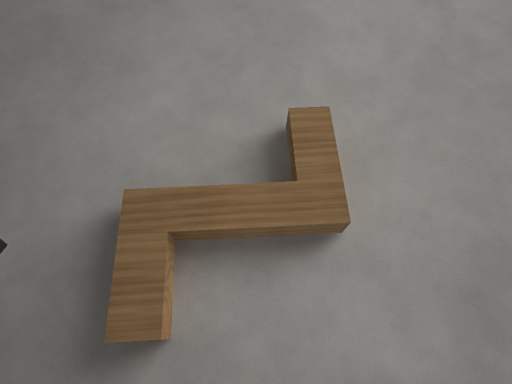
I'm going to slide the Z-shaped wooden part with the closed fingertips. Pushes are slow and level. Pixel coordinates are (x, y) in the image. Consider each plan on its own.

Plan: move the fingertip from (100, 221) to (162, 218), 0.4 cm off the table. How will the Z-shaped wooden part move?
It slides along with almost no turn.

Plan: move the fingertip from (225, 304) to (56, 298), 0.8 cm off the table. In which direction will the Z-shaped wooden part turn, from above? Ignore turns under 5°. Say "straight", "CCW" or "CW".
CW

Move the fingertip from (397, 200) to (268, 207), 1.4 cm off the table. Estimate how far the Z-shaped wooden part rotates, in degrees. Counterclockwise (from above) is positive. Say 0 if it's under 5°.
0

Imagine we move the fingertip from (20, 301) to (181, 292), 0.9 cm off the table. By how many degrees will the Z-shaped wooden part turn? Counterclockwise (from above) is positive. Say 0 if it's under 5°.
14

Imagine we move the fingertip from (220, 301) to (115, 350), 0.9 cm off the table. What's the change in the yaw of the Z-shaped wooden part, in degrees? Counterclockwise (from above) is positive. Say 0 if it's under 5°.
-15

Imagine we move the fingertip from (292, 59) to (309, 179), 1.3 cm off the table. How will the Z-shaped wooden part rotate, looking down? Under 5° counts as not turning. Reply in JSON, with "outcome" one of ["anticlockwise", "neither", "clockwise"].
{"outcome": "clockwise"}
